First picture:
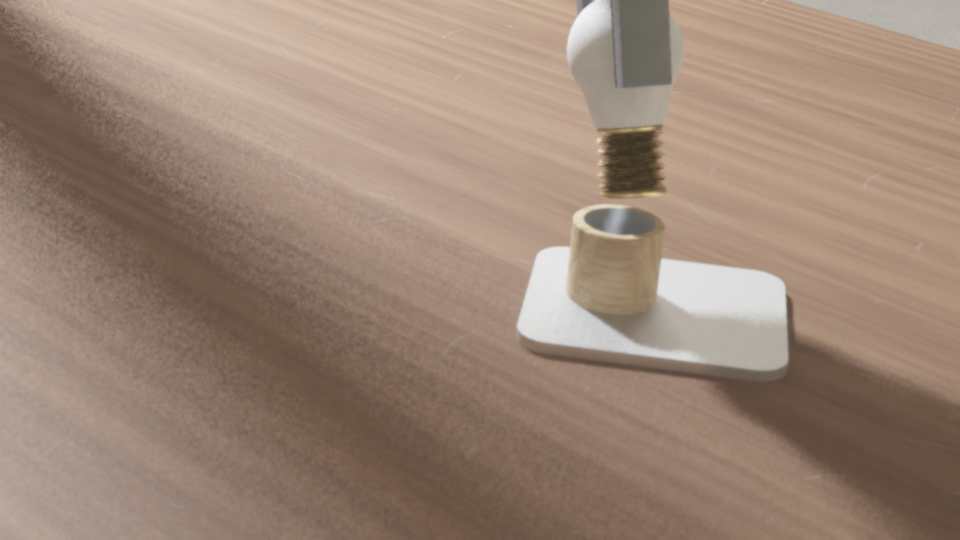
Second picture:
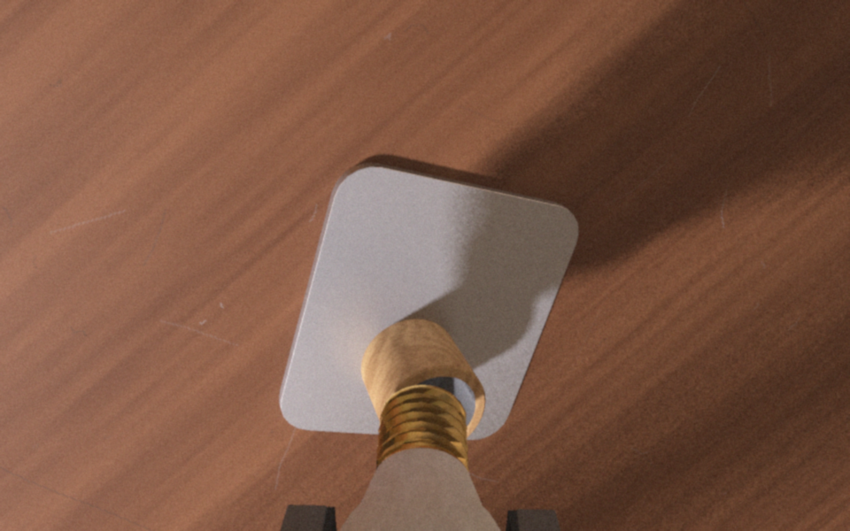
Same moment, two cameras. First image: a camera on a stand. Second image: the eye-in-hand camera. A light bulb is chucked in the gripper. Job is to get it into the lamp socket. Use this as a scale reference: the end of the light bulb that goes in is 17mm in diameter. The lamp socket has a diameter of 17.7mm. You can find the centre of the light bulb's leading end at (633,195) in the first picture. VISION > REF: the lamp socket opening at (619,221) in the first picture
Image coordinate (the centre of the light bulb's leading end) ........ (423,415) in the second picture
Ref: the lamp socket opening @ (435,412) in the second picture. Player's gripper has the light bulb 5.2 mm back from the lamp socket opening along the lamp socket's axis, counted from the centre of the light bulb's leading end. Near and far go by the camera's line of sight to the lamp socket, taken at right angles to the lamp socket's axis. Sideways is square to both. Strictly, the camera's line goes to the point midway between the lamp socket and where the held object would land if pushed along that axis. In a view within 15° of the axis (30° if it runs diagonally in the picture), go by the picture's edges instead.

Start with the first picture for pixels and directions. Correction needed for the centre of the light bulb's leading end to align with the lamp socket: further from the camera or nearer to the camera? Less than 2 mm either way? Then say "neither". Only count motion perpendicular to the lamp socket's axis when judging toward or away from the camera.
Nearer

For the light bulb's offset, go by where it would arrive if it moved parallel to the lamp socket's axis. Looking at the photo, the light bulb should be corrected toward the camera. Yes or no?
Yes

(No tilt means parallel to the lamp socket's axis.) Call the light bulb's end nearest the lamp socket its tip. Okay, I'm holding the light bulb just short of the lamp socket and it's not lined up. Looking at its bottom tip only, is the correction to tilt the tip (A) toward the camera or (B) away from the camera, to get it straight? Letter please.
B
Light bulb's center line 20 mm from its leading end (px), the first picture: (628,113)
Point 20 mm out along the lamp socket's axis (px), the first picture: (628,143)
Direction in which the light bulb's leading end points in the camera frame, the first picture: [0.07, 0.99, 0.12]
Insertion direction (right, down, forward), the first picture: [-0.08, 0.91, 0.41]
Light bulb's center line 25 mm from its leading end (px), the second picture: (421,520)
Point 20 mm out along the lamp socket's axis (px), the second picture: (469,477)
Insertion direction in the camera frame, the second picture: [-0.30, -0.41, 0.86]
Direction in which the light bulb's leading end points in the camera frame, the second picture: [0.01, -0.51, 0.86]
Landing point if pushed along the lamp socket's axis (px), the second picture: (415,400)
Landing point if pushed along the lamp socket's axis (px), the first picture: (631,214)
